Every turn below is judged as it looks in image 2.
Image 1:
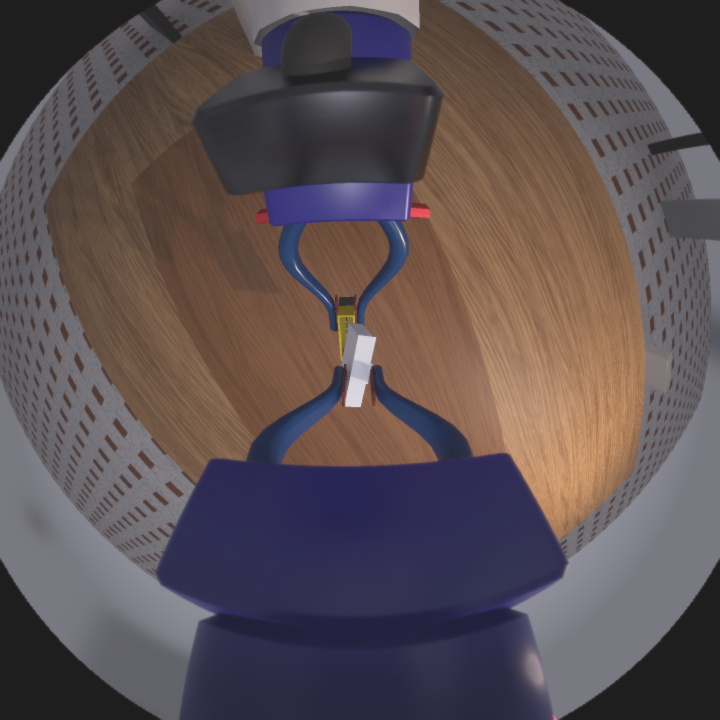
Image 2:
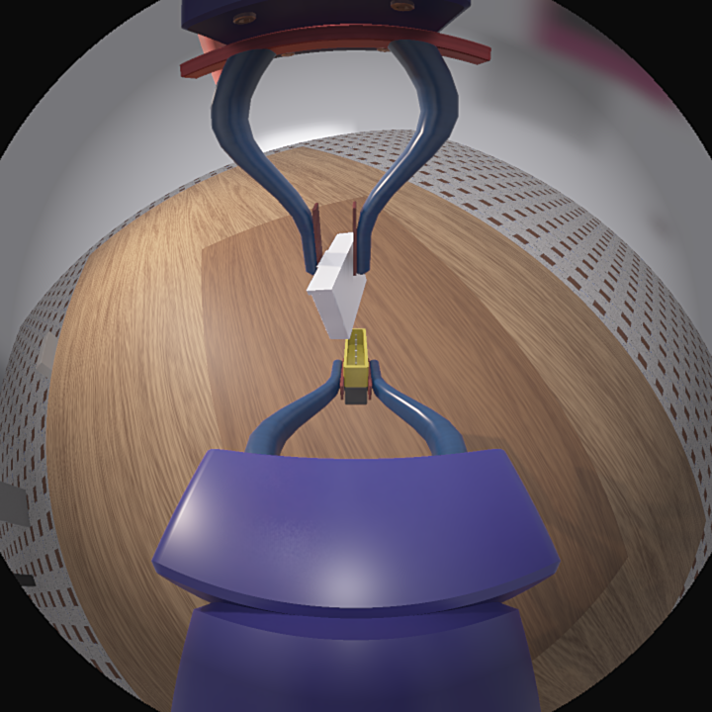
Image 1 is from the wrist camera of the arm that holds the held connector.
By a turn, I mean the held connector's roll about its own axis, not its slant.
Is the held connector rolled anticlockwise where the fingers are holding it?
no
